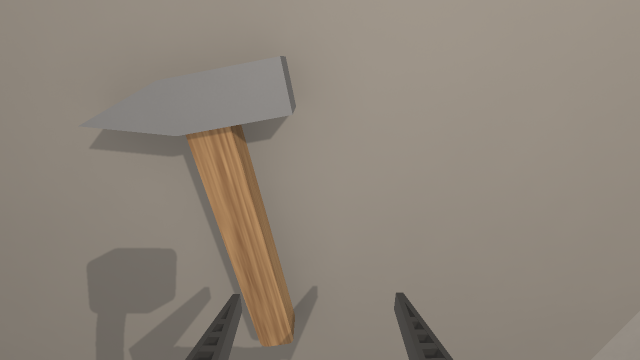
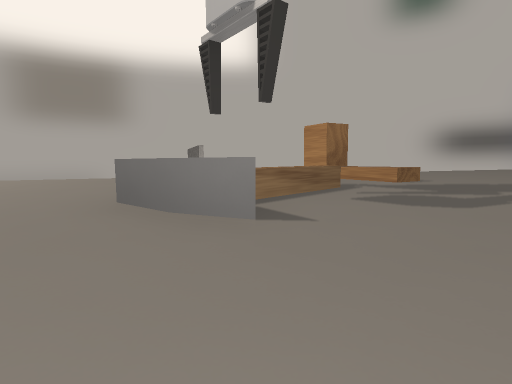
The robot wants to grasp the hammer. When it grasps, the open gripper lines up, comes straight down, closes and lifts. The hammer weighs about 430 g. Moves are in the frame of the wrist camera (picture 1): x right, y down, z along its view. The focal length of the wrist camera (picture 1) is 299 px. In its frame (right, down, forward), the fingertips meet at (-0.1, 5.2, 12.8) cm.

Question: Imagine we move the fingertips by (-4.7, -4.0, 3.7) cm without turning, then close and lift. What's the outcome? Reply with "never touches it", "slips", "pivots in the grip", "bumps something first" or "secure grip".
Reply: pivots in the grip

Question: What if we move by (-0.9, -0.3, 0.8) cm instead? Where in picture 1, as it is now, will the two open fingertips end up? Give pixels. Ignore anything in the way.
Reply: (226, 289) and (370, 287)

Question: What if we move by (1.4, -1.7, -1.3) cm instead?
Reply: (269, 271) and (439, 270)
